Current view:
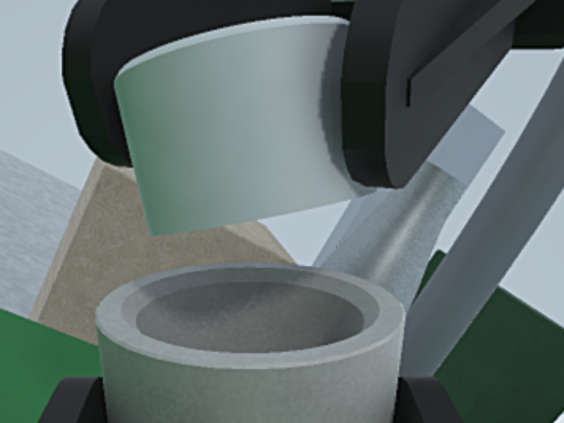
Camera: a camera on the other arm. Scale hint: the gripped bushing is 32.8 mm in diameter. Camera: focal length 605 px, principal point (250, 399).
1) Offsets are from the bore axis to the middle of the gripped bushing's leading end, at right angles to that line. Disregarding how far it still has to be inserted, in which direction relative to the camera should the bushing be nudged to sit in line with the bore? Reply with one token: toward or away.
toward
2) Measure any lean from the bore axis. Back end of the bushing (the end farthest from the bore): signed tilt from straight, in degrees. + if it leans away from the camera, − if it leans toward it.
8°
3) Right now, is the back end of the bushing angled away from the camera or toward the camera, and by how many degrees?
Away from the camera, 8 degrees
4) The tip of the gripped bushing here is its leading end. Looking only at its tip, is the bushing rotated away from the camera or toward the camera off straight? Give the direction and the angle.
Toward the camera, 8°
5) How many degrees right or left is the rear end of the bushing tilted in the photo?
11° left.
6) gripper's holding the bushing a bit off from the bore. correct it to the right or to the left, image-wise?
to the left
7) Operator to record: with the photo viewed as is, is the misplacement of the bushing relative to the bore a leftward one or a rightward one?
Rightward
